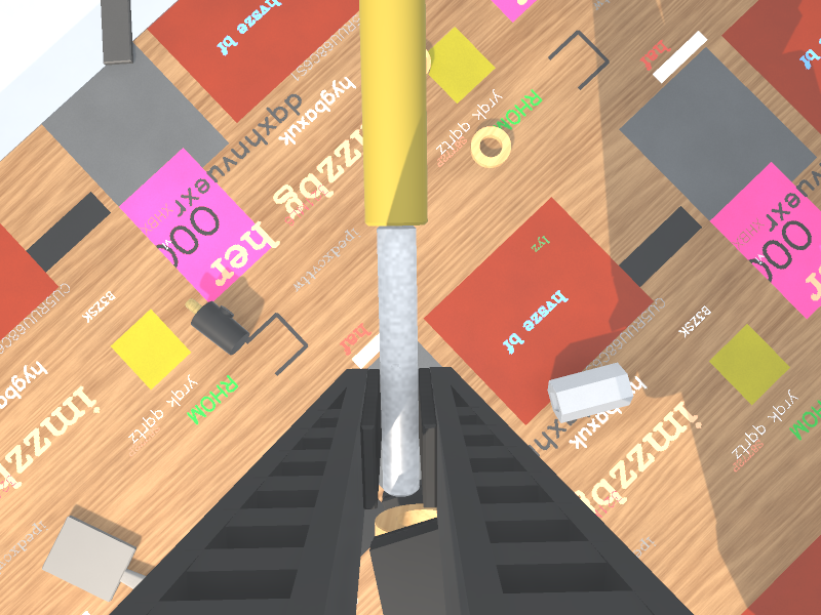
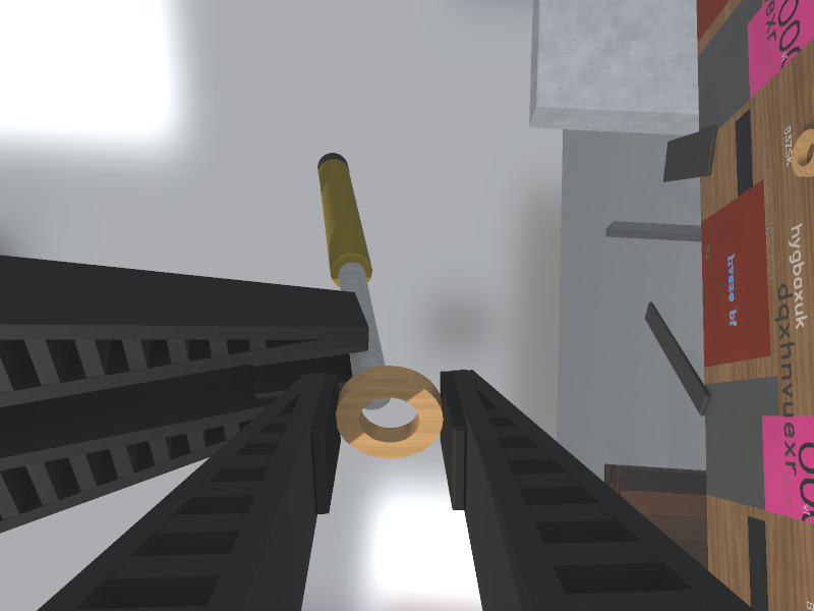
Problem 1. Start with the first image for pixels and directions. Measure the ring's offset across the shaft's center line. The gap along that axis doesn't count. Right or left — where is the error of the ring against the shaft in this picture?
Right
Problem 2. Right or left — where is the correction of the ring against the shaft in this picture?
Left
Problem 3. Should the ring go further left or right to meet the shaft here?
left
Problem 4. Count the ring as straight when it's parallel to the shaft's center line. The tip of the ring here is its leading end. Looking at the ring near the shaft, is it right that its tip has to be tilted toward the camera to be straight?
Yes
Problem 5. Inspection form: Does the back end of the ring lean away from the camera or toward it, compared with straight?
The back end leans 9.9° toward the camera.
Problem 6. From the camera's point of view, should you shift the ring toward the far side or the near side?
The near side
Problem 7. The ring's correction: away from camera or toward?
Toward the camera.
